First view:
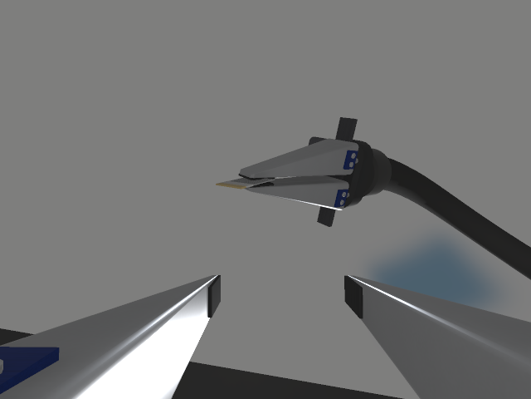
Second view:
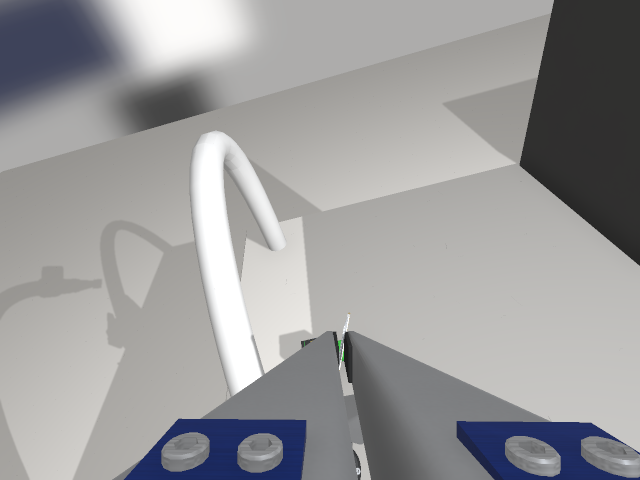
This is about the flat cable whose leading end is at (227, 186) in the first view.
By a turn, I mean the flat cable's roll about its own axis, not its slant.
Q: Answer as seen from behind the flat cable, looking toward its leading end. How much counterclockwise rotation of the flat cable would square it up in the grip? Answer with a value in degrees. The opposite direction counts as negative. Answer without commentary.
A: 11
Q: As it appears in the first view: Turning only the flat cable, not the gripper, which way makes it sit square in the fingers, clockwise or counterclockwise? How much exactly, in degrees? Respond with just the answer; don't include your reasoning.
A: clockwise, 11°
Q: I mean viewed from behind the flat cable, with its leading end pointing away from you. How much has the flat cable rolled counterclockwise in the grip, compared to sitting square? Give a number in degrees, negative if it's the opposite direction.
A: -11
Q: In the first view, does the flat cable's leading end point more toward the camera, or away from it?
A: toward
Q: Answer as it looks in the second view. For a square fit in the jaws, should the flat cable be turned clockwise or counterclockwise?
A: counterclockwise
